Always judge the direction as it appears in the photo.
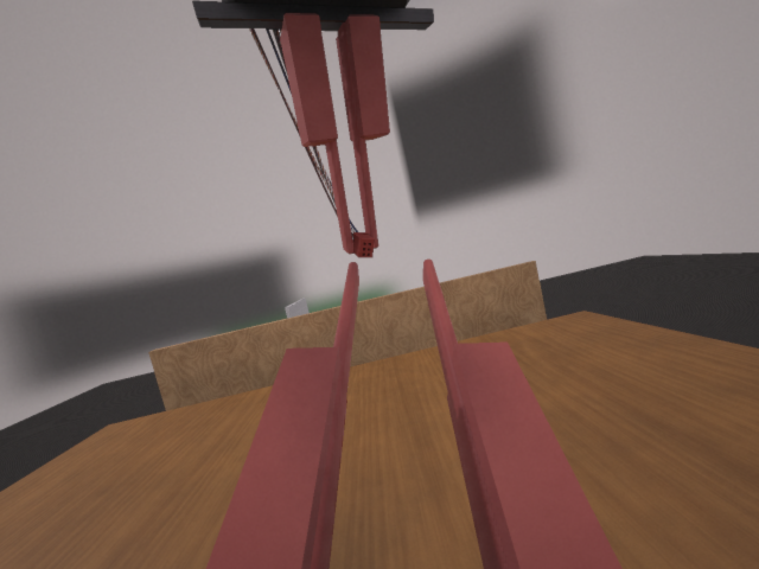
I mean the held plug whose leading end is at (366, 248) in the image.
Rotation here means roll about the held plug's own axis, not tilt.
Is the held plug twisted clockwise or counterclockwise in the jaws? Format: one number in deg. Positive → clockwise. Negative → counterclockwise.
14
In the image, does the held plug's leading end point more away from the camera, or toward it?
Toward
